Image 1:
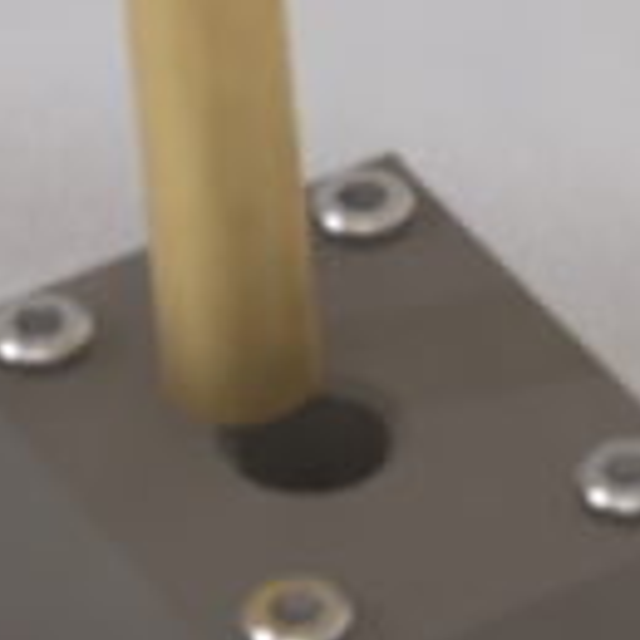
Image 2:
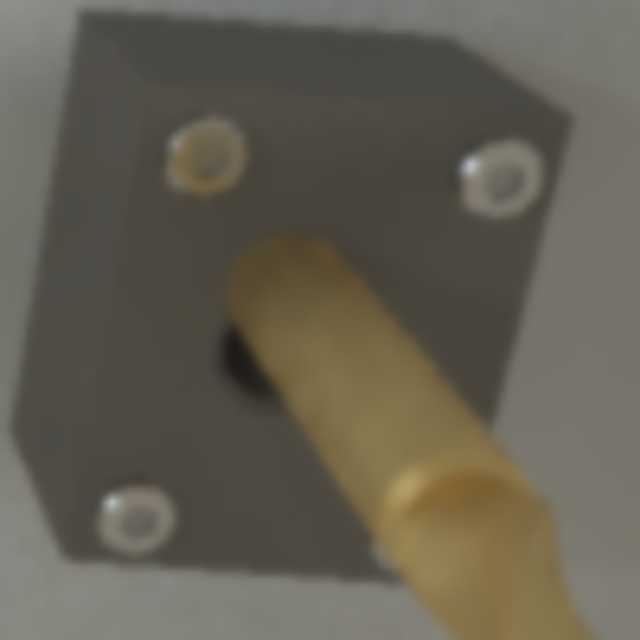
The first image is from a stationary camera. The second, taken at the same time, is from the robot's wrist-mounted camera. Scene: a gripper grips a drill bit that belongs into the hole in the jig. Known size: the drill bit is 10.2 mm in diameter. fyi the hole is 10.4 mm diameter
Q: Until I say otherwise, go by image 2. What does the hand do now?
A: Tilt the drill bit's tail end 2° right, pivoting on its leading end. Shift the drill bit 1.1 mm right and 6.3 mm toward the bottom of the picture. Then push it straight in.
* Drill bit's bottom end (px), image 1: (243, 386)
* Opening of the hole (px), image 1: (311, 432)
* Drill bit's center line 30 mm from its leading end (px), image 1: (206, 23)
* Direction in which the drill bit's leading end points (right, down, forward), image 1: [0.04, 0.81, 0.58]
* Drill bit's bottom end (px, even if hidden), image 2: (284, 285)
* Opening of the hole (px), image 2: (286, 352)
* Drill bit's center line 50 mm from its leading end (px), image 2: (511, 591)
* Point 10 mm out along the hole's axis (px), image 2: (325, 401)
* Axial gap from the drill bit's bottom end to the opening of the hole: 0.3 mm
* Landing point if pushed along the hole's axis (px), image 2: (282, 284)
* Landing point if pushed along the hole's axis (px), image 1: (243, 389)

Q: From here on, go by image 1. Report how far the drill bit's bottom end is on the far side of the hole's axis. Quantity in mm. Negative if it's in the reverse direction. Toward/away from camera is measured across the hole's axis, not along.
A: 4.8

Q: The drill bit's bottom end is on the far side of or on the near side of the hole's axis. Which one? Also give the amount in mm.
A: Far side, 4.8 mm
